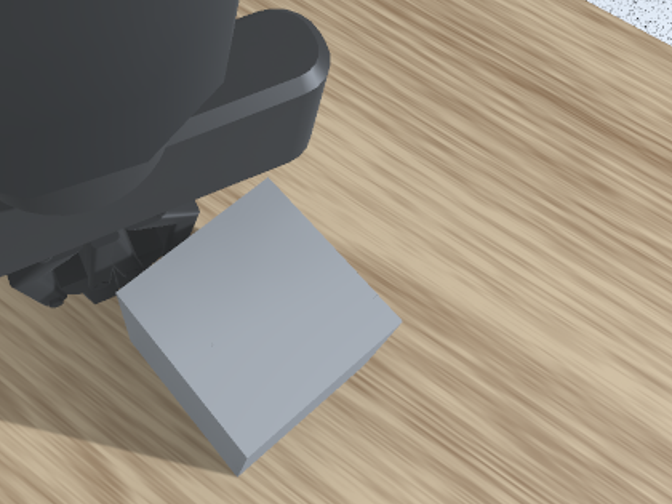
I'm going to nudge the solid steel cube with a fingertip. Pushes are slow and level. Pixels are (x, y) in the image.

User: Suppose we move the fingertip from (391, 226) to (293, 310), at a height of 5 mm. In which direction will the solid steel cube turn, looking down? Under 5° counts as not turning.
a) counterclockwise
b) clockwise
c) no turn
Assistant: c
